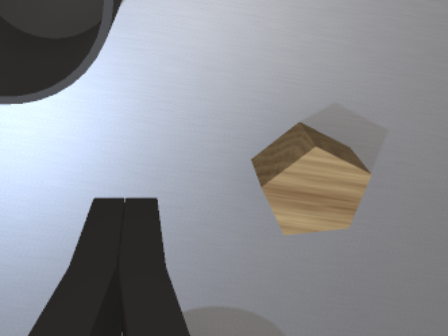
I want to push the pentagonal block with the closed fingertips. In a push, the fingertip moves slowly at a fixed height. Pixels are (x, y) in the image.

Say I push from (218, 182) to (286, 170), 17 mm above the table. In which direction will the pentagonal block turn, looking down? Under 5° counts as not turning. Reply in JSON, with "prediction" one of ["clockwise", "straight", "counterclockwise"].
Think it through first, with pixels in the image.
In the image, it goes mostly right.
The center of mass is at (307, 180).
The push's line passes above the center of mass.
Pushing right, above the center of mass, turns it clockwise.
Answer: {"prediction": "clockwise"}
